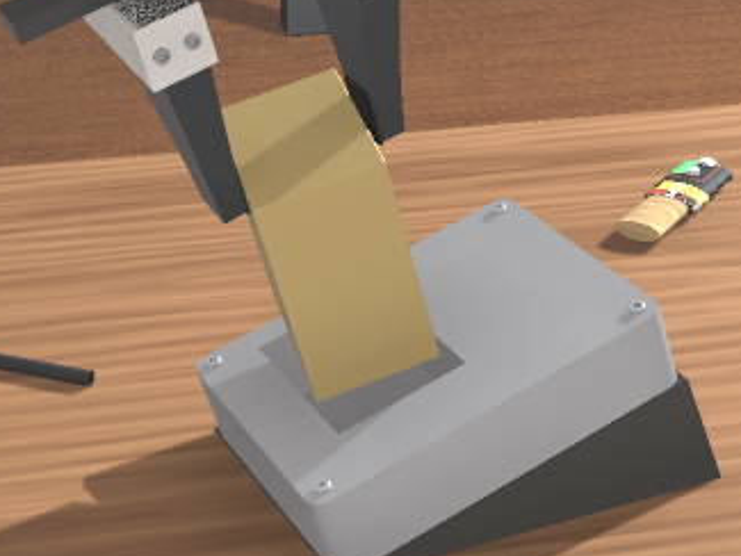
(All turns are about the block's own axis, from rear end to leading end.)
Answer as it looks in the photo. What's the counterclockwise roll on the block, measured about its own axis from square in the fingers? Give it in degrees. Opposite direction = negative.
-12.5
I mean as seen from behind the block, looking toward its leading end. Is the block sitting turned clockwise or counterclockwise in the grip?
clockwise
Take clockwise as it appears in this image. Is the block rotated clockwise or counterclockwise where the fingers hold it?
clockwise
